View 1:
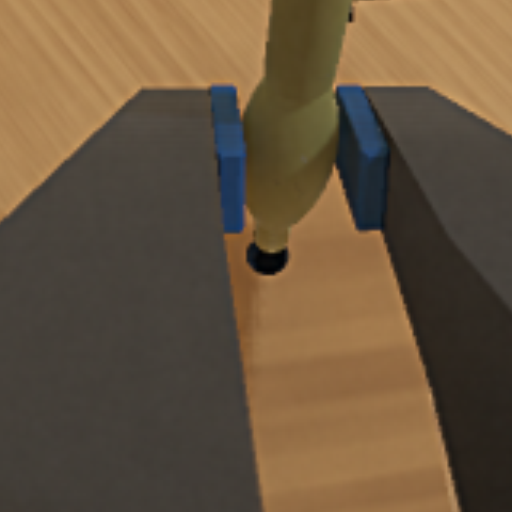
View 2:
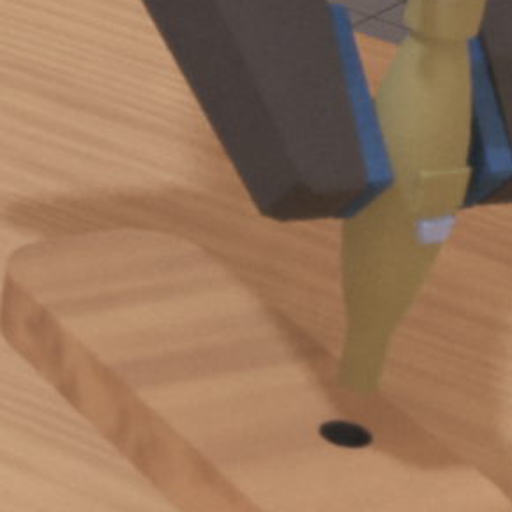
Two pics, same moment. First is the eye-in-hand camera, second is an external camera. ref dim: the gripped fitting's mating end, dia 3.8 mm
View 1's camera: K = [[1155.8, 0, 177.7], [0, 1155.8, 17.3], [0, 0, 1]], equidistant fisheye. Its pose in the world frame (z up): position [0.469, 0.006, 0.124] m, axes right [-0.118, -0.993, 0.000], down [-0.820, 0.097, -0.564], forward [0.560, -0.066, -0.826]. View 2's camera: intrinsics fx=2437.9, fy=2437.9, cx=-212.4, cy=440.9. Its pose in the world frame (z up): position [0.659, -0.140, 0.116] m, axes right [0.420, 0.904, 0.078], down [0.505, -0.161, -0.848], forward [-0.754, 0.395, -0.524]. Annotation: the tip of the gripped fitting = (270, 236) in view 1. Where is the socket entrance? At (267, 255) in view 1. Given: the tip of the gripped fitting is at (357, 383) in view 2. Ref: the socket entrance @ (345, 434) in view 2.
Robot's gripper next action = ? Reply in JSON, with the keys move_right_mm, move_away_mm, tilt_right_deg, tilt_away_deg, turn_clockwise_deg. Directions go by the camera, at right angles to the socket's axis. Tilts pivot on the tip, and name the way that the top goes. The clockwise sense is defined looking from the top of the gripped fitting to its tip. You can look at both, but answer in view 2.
{"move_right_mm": 0.0, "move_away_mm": 0.0, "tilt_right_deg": 0, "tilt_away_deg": 0, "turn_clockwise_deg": 0}
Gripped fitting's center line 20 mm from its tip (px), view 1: (286, 148)
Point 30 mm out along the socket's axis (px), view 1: (290, 122)
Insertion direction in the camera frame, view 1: [0.00, 0.56, 0.83]
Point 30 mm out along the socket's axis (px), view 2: (417, 124)
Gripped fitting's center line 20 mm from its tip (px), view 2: (405, 176)
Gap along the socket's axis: 5.3 mm
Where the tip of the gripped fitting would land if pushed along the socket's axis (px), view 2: (345, 434)
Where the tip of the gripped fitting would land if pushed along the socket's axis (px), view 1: (267, 255)
